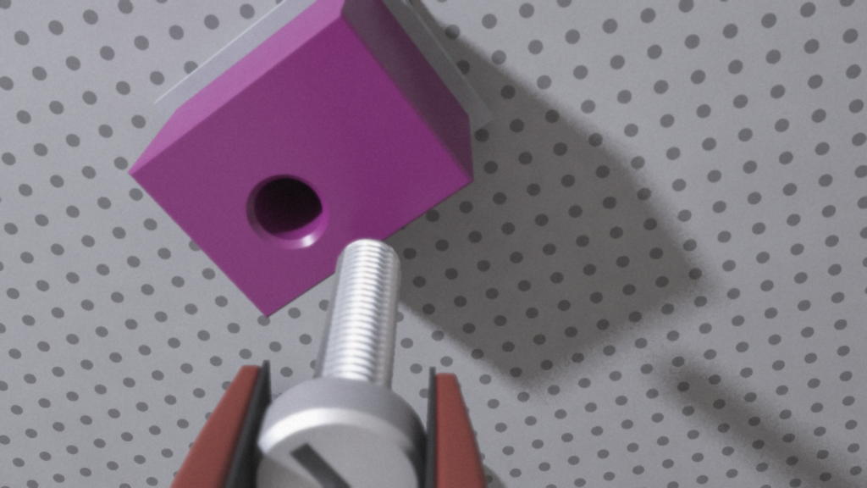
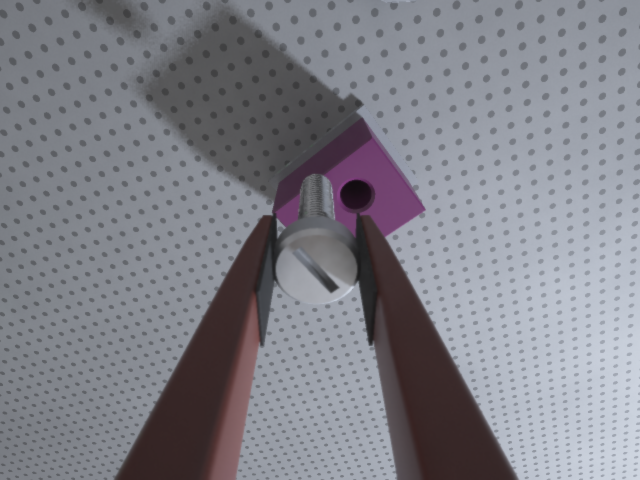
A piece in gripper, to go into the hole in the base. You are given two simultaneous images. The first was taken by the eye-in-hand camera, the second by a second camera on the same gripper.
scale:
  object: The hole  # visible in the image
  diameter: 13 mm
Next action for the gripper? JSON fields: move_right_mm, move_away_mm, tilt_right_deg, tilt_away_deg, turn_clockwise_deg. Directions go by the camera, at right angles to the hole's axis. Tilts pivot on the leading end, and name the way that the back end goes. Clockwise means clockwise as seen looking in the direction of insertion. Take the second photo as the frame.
{"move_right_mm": 15.0, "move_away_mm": 8.6, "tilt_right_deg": 0, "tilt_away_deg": 0, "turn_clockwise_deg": 0}
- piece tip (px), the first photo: (369, 266)
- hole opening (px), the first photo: (287, 212)
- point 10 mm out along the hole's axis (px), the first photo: (279, 236)
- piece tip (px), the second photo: (316, 188)
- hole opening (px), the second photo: (356, 195)
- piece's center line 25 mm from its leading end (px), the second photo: (316, 215)
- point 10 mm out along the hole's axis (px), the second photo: (358, 205)
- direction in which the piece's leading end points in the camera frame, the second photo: [0.00, -0.47, 0.88]
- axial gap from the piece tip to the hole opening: 8 mm
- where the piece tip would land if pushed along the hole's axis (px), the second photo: (316, 180)
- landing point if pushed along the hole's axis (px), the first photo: (372, 246)
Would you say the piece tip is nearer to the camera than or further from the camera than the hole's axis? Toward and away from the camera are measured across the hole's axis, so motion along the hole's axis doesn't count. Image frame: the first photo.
further
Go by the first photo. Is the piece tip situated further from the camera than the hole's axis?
yes
